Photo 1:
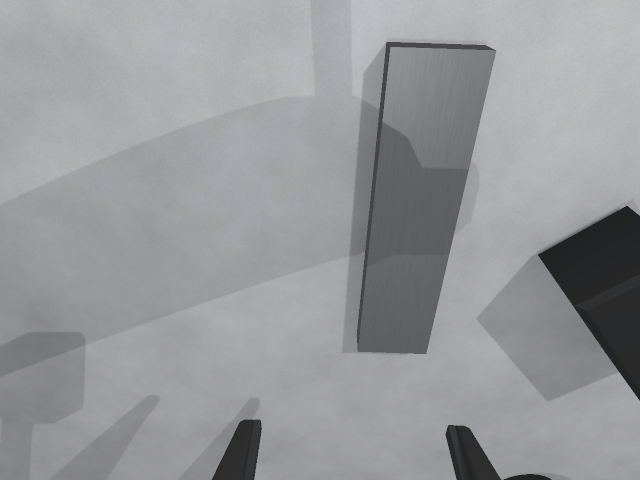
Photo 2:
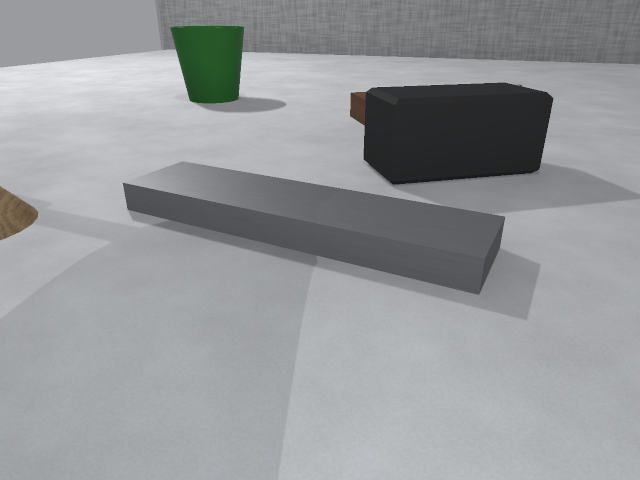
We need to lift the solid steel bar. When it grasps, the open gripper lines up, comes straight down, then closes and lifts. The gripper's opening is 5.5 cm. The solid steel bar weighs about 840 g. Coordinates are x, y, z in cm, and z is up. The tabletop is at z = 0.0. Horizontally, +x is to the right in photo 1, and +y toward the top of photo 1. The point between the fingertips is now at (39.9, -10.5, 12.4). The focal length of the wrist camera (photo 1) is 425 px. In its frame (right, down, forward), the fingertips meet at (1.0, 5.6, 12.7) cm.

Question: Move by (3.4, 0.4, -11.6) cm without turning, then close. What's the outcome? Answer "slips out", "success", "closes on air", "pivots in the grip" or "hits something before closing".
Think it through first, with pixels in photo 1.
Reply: Open fingertips: (356, 219) and (462, 222)
Their height above the table: 0.7 cm
Way in: clear.
The fingers overlap it by 0.7 cm from their tips.
Width at the pads: 4.2 cm
Once gripped, the pads press on it head-on.
Weight: about 840 g
Center of mass: (409, 226), 0.3 cm horizontally from the middle of where it's gripped
The pads can hold that.
Answer: success
